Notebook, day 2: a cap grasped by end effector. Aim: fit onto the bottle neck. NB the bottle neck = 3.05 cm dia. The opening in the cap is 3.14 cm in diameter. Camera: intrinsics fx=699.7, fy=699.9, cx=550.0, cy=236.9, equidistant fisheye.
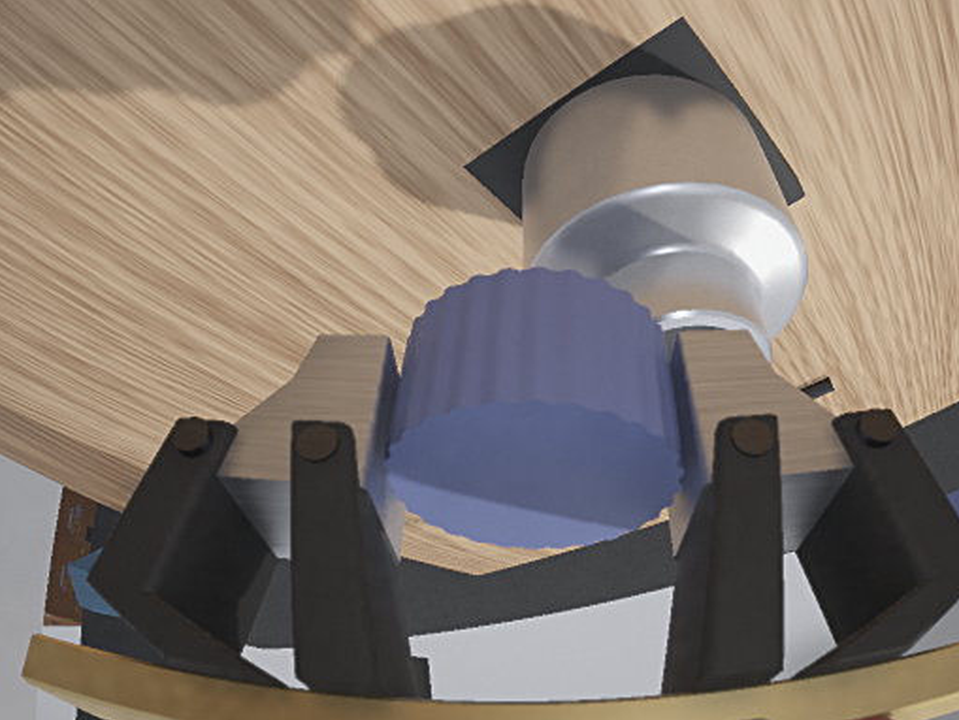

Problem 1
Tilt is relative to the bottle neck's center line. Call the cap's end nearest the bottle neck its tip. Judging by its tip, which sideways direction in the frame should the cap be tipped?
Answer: Left
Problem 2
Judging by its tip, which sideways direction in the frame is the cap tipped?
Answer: Right
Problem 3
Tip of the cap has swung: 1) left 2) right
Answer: 2
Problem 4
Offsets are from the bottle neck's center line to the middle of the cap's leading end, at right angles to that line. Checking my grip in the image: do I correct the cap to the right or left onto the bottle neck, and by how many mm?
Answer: Right, 21.5 mm
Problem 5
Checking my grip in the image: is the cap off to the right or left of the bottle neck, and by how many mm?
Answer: Left, 21.5 mm
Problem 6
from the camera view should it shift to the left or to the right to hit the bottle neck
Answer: to the right
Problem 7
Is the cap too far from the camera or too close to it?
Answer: Too close to the camera, by 18.6 mm.
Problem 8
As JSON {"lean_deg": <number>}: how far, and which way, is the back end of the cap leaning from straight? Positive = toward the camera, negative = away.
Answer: {"lean_deg": 2}
